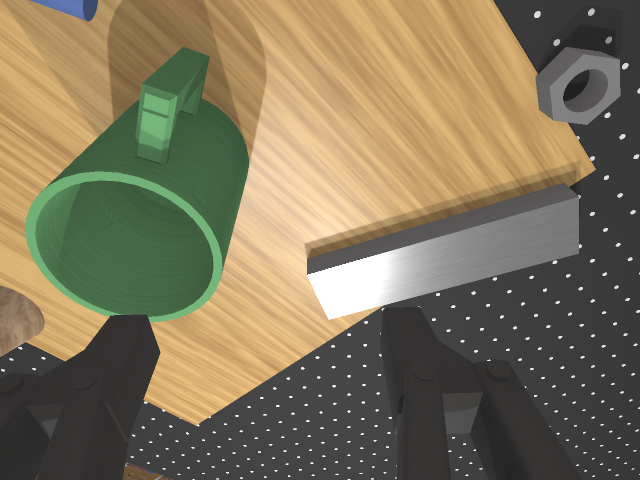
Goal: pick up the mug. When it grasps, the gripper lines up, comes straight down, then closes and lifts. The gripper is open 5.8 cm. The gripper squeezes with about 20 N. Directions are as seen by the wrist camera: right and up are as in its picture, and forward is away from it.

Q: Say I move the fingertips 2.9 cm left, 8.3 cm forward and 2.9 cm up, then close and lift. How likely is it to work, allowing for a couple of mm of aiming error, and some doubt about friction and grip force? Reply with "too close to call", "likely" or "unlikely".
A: likely

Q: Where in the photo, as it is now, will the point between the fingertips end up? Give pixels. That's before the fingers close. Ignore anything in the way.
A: (225, 226)

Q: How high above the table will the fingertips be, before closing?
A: 6.8 cm
